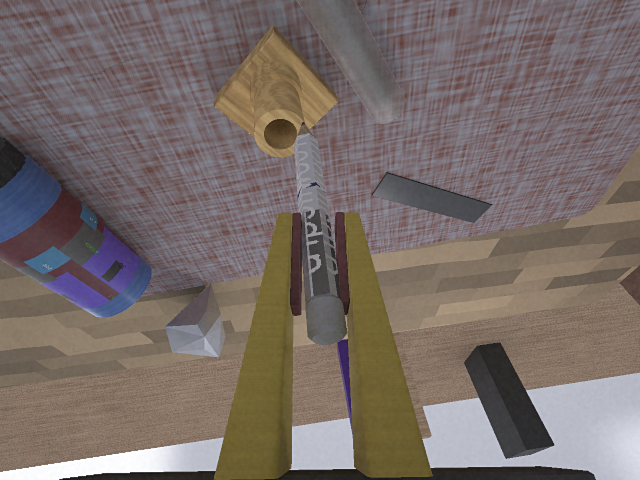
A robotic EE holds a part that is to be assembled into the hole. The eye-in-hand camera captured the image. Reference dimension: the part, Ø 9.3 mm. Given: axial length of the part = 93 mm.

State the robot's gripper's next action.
Tilt the part's back end 3° right, pivoting on its leading end. Move the part 10 mm left and 9 mm to the far side. Then push it straight in.
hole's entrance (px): x=280, y=134
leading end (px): x=303, y=122
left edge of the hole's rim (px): x=264, y=137
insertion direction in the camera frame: [-0.13, -0.74, 0.65]
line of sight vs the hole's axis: 30°
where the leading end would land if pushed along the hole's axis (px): x=300, y=111
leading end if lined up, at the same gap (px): x=282, y=146
